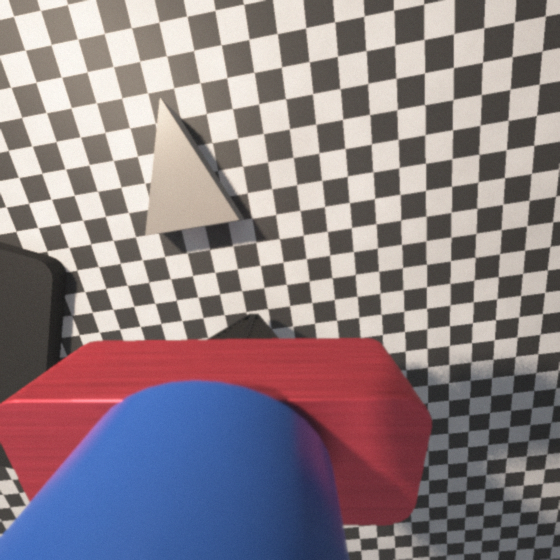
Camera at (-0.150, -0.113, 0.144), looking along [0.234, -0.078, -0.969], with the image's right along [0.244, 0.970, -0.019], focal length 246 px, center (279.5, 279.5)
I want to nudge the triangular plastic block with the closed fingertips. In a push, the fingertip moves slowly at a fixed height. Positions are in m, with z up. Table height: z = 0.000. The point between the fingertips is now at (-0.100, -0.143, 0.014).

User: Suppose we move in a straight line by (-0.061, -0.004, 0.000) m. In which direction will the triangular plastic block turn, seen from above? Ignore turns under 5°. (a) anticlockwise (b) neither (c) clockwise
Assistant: a
